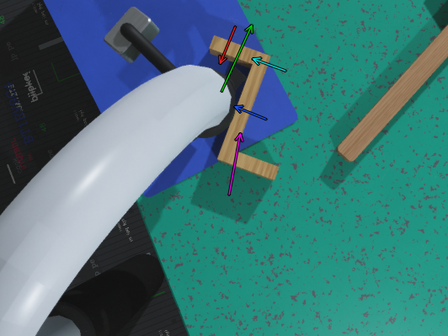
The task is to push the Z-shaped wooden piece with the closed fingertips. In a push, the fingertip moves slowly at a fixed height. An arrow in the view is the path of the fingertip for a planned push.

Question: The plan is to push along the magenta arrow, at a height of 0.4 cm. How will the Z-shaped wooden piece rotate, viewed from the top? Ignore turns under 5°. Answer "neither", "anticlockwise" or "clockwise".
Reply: neither
